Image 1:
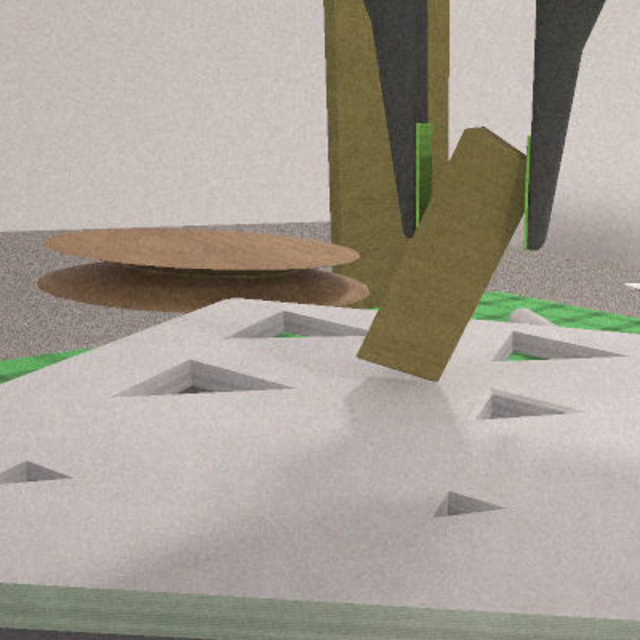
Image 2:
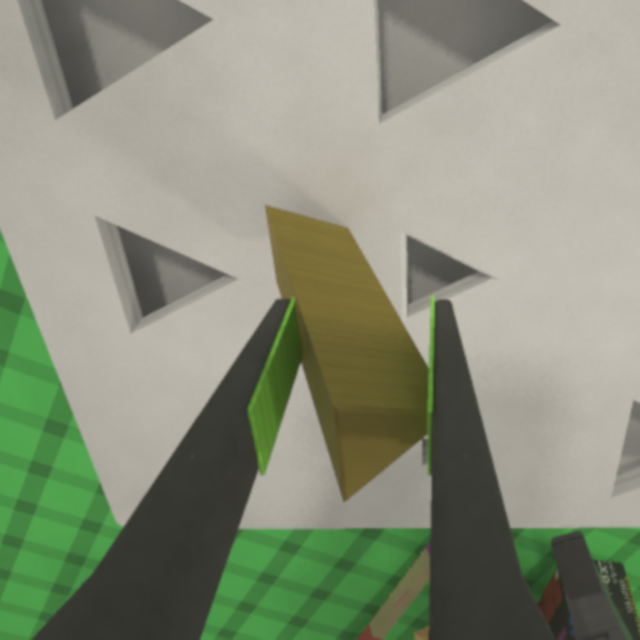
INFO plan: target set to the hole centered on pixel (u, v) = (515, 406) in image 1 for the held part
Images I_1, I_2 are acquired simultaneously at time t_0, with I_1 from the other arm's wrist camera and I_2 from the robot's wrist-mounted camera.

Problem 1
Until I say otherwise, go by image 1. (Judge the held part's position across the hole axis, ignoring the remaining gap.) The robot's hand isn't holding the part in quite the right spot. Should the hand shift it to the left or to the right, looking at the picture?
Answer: It should shift it to the right.

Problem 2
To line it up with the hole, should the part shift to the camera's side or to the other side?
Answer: the camera's side

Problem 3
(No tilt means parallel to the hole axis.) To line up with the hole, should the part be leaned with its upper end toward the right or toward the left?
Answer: Its upper end should be leaned toward the left.
